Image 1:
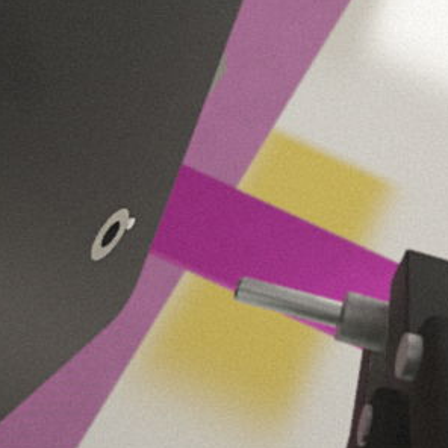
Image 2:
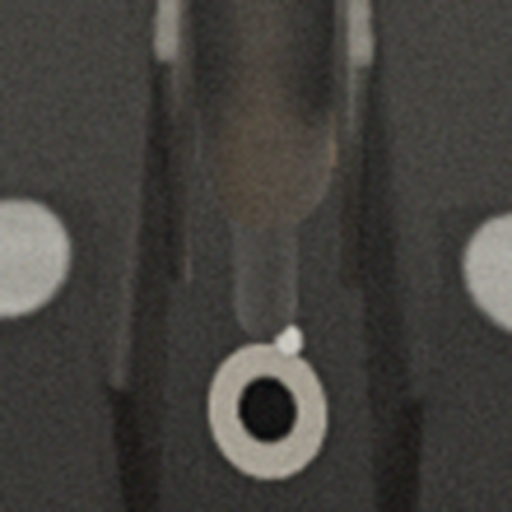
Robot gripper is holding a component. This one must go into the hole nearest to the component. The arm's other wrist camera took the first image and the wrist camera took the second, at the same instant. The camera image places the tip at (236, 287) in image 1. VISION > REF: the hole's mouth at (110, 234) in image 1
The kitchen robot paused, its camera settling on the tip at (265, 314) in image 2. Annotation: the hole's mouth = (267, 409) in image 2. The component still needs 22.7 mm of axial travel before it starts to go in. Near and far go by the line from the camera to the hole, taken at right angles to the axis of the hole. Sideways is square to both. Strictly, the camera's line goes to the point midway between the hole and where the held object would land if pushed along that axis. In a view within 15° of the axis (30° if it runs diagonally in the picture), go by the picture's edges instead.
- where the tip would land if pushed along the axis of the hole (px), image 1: (109, 230)
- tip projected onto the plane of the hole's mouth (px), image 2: (248, 415)
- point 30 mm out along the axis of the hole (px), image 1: (276, 309)
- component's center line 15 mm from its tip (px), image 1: (324, 311)
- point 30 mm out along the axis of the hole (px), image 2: (294, 268)
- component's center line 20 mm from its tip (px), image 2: (264, 146)
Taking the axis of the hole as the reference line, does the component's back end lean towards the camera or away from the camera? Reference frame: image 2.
away
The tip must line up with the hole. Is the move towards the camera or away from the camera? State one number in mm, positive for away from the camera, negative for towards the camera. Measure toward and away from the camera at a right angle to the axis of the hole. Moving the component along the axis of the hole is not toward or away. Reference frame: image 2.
+0.8
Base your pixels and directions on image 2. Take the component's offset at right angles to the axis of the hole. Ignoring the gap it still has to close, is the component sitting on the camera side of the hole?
Yes
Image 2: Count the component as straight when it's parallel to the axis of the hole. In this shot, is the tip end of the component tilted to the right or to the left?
It's tilted to the right.
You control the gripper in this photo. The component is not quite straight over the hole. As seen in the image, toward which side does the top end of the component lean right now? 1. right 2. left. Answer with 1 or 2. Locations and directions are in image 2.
2
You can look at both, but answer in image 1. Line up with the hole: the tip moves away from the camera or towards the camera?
away
